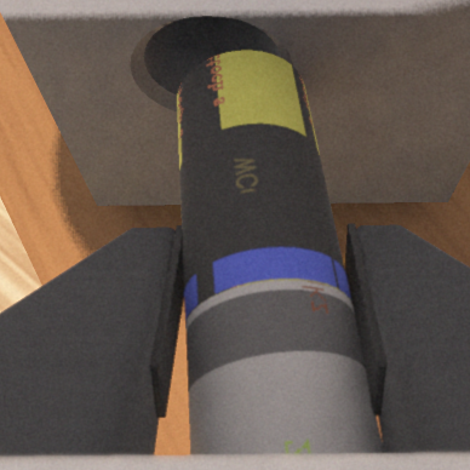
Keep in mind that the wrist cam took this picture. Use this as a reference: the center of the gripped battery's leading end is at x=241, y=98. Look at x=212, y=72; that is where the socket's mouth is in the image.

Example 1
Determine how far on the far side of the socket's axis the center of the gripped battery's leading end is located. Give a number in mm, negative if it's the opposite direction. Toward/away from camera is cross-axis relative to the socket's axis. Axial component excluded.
1

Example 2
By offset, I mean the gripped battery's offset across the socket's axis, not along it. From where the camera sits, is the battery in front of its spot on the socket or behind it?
behind

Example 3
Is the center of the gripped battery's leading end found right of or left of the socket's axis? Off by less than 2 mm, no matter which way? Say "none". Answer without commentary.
Right

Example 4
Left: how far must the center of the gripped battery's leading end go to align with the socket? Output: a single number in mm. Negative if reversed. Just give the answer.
5

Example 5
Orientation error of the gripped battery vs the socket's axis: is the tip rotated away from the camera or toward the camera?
Away

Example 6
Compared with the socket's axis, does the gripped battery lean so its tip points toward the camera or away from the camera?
Away
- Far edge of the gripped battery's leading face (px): x=240, y=140
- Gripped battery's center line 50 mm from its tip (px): x=280, y=406
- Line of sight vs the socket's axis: 52°
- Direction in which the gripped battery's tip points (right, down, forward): [-0.11, -0.77, 0.63]
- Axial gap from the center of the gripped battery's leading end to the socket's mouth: 4 mm
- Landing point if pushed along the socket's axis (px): x=241, y=78
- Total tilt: 10°
